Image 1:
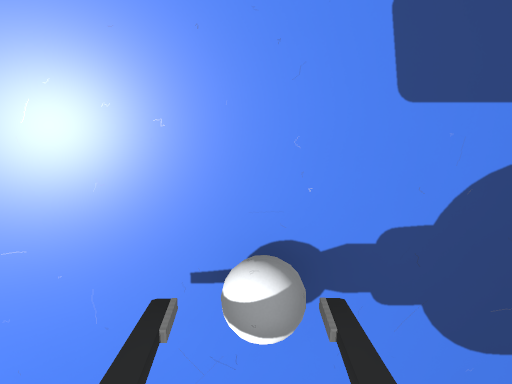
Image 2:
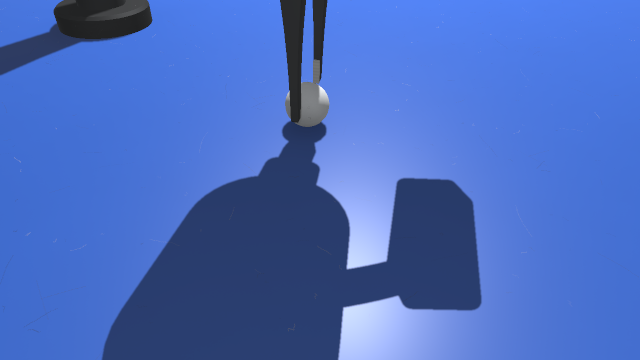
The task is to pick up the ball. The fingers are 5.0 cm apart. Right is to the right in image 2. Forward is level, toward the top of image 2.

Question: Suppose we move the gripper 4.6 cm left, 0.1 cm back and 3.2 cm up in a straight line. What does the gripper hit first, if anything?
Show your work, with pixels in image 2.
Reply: Path of the gripper's tip: (307, 99) to (237, 54)
Height above the table: 1.6 cm to 4.8 cm
Nothing is in the way.
Answer: Nothing
